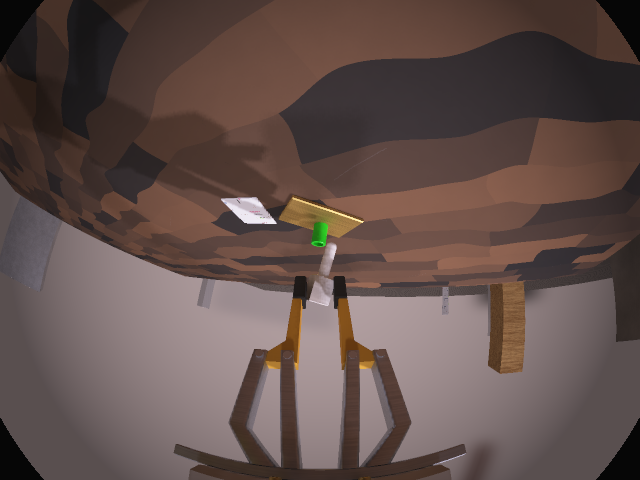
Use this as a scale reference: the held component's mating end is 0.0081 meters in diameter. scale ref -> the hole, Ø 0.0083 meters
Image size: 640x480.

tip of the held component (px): [332, 242]
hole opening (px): [318, 244]
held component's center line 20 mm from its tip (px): [325, 267]
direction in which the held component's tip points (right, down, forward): [0.28, -0.92, 0.27]
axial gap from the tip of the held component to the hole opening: 3.4 mm
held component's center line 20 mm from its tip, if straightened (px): [329, 267]
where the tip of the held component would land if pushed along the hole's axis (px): [333, 238]
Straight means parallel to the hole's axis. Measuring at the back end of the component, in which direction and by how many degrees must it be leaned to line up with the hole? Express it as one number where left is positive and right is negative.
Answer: -8°
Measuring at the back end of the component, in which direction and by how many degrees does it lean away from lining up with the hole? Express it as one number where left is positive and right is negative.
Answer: +8°
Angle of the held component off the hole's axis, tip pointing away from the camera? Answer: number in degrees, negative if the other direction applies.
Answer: -5
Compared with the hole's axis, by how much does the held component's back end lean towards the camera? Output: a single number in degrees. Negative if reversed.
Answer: -5
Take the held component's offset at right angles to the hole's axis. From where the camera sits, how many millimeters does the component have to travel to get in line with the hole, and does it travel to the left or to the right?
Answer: 11.1 mm, to the left
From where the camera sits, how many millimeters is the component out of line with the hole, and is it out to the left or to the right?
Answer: 11.1 mm, to the right
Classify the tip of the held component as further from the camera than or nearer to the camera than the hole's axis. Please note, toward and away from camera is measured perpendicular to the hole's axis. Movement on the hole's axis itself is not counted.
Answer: nearer
